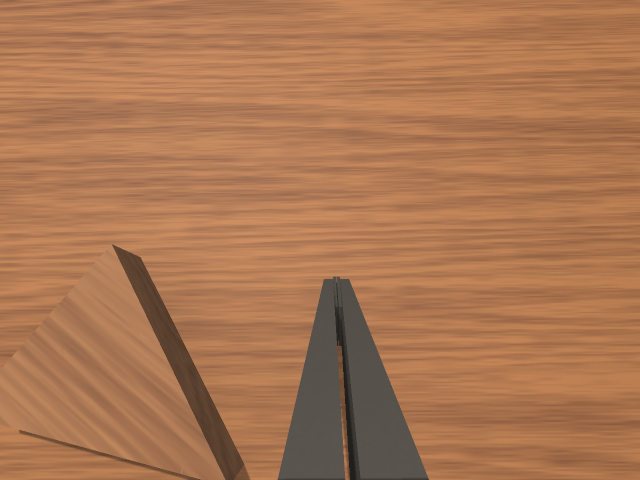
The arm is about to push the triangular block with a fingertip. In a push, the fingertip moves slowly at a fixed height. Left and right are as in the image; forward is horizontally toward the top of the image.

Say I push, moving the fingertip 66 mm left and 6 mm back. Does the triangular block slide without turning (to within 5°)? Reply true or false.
false
